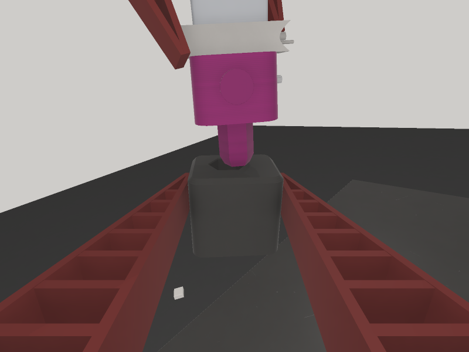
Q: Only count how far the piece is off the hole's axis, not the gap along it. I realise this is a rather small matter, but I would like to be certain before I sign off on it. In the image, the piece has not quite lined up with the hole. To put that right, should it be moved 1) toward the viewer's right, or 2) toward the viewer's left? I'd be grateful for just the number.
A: 2
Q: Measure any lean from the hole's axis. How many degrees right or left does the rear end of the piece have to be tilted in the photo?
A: 3° right.
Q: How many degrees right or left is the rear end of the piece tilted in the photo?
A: 3° left.
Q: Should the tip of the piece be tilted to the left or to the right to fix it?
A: The tip should be tilted to the left.
